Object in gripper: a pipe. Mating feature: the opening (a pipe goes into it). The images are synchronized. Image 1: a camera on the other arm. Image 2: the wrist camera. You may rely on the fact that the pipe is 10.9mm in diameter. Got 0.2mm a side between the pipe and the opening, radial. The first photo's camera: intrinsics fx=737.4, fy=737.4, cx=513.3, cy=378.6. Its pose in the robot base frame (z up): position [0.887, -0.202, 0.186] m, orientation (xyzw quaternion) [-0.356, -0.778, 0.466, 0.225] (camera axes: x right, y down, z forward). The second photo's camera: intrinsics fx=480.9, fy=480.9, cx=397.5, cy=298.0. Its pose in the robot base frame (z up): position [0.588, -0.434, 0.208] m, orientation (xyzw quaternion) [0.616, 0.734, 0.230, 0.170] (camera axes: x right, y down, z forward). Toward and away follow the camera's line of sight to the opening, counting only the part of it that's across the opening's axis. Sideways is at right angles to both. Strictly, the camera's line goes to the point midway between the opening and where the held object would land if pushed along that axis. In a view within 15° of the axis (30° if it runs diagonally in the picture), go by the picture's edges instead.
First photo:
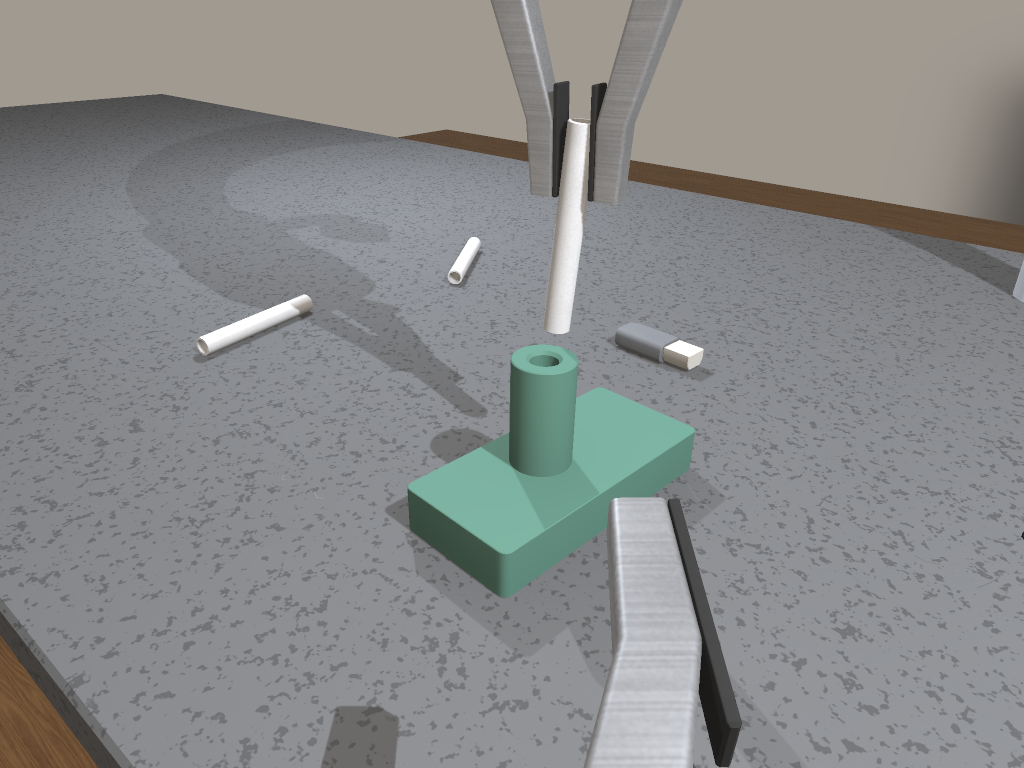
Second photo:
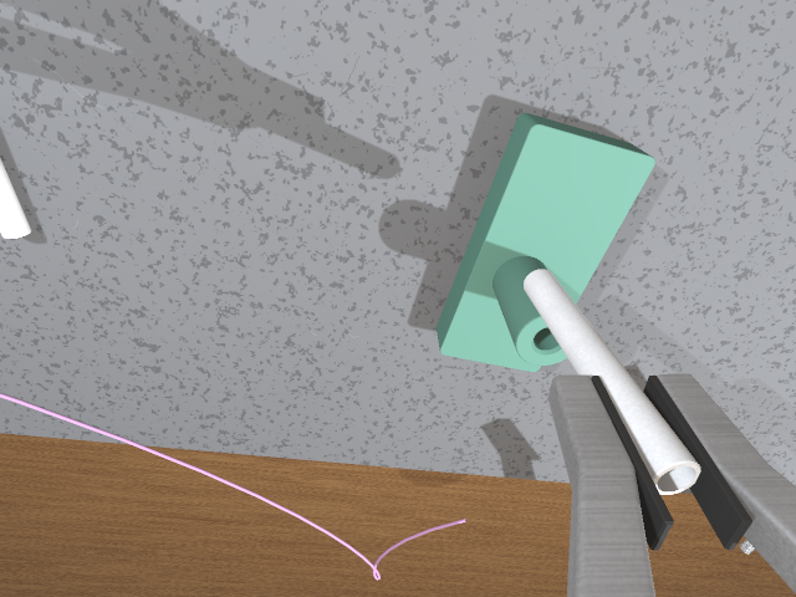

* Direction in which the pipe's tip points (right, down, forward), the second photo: [-0.11, -0.53, 0.84]
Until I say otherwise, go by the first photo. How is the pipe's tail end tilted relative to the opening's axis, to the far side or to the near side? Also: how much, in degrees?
Near side, 1°
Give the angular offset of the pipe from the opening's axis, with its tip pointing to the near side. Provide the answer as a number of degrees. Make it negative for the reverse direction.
-1
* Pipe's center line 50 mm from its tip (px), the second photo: x=606, y=378
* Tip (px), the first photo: x=556, y=328
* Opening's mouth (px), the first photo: x=544, y=358
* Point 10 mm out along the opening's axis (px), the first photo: x=545, y=334
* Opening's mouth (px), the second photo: x=549, y=341
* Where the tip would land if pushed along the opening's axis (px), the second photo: x=538, y=281
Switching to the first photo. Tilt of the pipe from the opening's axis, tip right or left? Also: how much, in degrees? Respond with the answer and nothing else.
Left, 4°
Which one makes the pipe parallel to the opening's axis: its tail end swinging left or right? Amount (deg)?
Left, 4°
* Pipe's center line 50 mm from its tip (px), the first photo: x=571, y=207
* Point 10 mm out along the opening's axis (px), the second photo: x=557, y=358
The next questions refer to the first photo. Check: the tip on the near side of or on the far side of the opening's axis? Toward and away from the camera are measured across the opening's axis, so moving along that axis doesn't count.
Far side
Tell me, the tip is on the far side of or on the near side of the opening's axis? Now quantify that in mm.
Far side, 27.6 mm
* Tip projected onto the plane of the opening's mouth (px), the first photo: x=556, y=329
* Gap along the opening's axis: 0.6 mm
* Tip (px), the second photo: x=538, y=282
